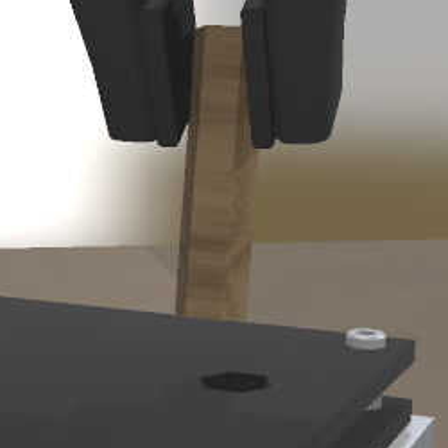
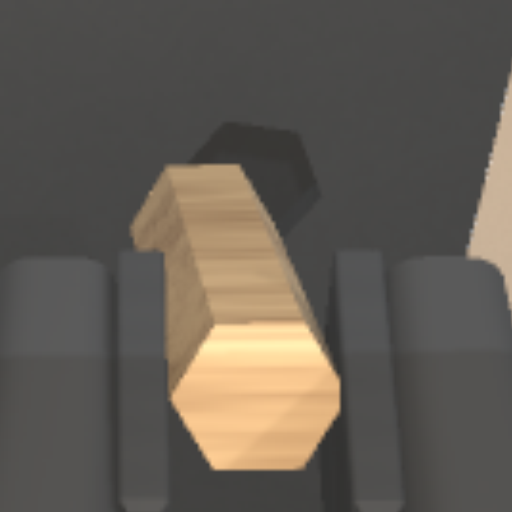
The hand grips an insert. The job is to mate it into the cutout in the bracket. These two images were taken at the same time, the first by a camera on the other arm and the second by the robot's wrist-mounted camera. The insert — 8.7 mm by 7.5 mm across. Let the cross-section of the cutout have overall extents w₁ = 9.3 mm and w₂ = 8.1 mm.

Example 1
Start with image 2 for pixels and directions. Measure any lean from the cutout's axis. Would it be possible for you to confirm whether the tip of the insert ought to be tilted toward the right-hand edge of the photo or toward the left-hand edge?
It ought to be tilted toward the right-hand edge.
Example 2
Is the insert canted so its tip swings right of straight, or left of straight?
Left
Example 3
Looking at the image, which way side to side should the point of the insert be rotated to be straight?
Right
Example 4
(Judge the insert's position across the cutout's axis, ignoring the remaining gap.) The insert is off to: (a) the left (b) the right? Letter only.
a
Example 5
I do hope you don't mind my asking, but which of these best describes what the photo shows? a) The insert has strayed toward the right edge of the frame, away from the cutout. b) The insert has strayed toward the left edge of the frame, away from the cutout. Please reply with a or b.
b
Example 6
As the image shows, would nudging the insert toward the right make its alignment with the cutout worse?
No
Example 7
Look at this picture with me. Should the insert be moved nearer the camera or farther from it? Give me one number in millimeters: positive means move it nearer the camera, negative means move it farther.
-1 mm
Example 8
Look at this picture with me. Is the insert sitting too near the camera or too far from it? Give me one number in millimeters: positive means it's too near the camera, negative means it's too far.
+1 mm
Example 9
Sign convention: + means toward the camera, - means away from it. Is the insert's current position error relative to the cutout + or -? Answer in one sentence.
The error is +.
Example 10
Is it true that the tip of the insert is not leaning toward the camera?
Yes
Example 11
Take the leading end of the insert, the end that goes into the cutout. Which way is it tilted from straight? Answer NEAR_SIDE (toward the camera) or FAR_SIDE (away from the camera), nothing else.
FAR_SIDE
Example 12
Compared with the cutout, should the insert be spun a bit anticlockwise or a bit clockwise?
clockwise
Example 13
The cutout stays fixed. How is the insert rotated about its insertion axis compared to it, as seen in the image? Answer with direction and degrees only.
counterclockwise 9 degrees
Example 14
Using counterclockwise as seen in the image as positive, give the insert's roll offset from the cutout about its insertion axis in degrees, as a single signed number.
9
